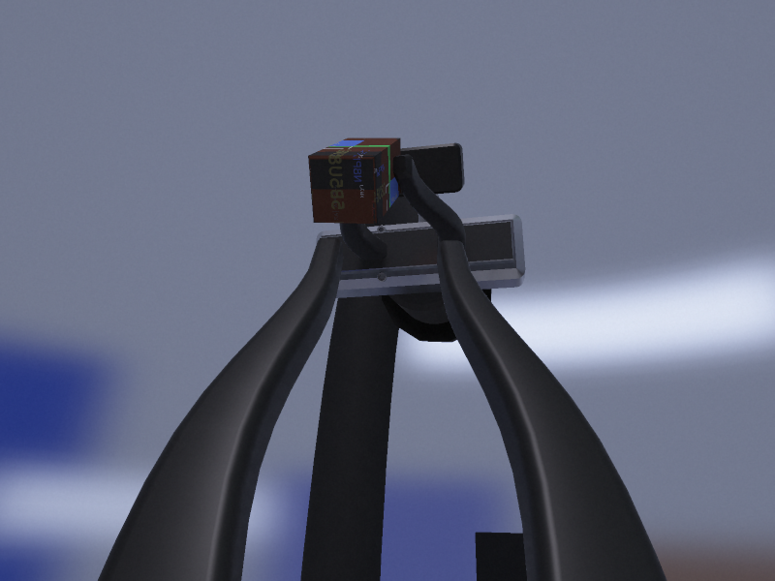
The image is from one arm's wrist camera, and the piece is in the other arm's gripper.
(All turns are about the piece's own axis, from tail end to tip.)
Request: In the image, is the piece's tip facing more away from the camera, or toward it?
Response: Toward
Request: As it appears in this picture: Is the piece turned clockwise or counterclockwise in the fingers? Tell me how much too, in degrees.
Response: 6° clockwise
